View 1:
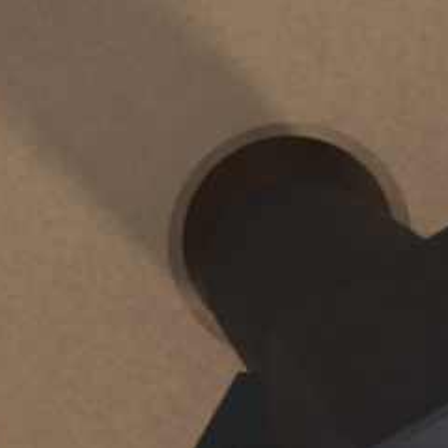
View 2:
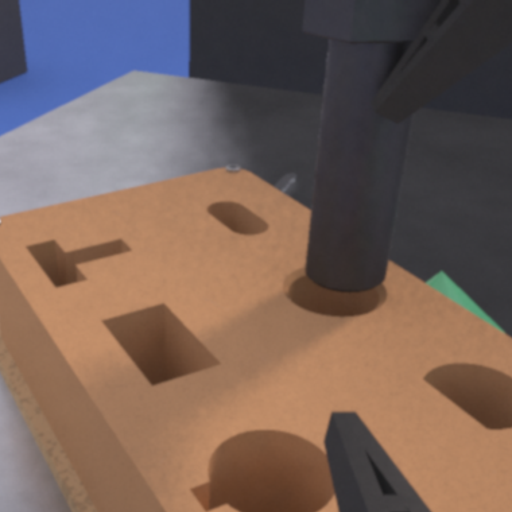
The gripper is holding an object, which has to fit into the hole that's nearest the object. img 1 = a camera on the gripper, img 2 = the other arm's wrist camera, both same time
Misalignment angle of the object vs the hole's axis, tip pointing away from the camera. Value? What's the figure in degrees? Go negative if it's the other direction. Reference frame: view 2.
-4
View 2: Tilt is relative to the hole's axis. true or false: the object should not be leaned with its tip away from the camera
false
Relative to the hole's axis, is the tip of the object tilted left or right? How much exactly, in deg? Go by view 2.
1° right
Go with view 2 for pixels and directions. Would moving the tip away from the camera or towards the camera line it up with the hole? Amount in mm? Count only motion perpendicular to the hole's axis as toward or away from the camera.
1 mm towards
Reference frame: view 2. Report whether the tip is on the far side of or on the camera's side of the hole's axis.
Far side
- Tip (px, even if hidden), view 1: [298, 269]
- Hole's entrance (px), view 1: [292, 243]
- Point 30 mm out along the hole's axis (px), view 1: [324, 291]
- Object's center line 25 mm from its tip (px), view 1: [339, 312]
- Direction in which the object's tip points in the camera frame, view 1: [-0.32, -0.20, 0.93]
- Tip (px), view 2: [344, 276]
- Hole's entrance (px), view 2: [334, 289]
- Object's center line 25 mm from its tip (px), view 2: [354, 202]
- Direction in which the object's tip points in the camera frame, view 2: [0.03, 0.84, 0.54]
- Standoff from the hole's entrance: 4 mm
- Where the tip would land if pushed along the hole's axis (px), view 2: [342, 288]
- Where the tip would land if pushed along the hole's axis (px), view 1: [293, 263]
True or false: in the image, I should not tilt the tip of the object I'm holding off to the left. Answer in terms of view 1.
True
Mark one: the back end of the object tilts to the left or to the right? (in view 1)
right
